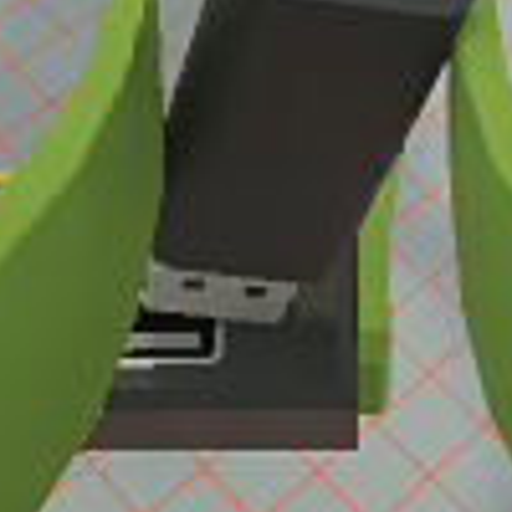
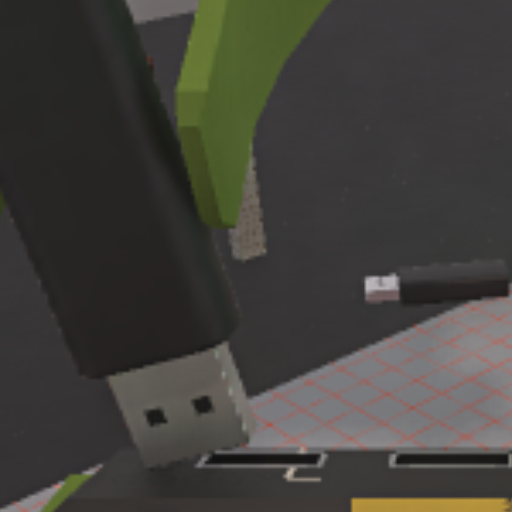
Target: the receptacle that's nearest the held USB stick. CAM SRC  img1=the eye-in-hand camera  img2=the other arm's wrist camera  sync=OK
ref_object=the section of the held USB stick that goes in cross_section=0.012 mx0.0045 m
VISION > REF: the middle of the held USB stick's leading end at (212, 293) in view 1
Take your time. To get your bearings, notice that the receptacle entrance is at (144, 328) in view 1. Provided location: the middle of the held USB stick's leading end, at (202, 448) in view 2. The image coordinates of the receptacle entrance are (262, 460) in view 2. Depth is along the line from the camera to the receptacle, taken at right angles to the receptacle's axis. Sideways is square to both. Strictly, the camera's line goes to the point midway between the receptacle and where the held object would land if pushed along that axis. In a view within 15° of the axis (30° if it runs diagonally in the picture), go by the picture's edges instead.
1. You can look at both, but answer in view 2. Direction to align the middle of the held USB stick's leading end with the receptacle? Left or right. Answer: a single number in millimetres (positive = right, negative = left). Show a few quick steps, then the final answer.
Tip at (202, 448), receptacle at (262, 460)
Gap along the axis ≈ 2.0 mm
Pushed straight in, it lands at (203, 466)
Its miss has a component of 59.5 px left
Scale that way ≈ 9.34 px/mm
Offset = 59.5 / 9.34 = 6.4 mm
Answer: 6.4
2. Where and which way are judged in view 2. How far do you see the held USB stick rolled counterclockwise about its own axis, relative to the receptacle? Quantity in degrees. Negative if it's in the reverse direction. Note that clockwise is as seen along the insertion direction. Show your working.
Across its tip, its midline runs from (150, 461) to (255, 435)
Matched to the receptacle, that would run from (150, 462) to (255, 434)
So it's rolled about 1° clockwise
Answer: -1
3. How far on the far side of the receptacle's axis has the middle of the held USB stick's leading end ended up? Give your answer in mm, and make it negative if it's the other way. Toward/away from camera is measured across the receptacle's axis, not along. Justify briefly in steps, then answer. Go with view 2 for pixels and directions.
View 2: tip at (202, 448), receptacle at (262, 460)
View 1: tip at (212, 293), receptacle at (144, 328)
Let g be the gap along the axis, d the offset away from view 2's camera, and s the offset to the right in view 2
s ≈ -6.4 mm
In view 2 it looks 1.6 mm out along the axis: 0.96 g + 0.27 d + 0.01 s = 1.6
In view 1 it looks 0.2 mm out along the axis: 0.28 g - 0.93 d + 0.22 s = 0.2
Solving: g = 2.0 mm, d = -1.1 mm
Answer: -1.1
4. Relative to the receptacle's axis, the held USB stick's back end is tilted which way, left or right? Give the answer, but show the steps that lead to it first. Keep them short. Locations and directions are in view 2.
Tip at (202, 448)
30 mm back along its center line: (98, 186)
If it were straight, that would be at (190, 168)
The difference has a component of 90.6 px left
At about 10.21 px/mm, that's 90.6 / 10.21 = 8.9 mm
Its back end leans asin(8.9 / 30) = 17° that way, so its tip points right
Answer: left
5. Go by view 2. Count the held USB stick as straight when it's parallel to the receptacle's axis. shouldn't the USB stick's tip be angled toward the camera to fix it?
yes
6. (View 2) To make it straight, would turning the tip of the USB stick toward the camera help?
Yes
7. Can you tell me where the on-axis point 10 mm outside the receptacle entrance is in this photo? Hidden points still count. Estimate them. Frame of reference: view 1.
(131, 295)
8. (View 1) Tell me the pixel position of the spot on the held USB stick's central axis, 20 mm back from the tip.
(261, 178)
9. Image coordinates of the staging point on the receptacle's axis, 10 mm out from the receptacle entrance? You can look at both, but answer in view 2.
(259, 371)
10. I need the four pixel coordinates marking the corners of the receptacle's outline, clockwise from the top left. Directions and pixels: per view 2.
(211, 454), (322, 454), (316, 466), (200, 466)
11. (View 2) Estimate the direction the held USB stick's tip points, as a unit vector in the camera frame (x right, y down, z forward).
[0.26, 0.90, 0.35]
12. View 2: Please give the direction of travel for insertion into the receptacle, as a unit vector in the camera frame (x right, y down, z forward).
[0.00, 0.98, 0.18]
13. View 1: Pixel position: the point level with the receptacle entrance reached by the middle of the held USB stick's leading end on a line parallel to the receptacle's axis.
(214, 300)
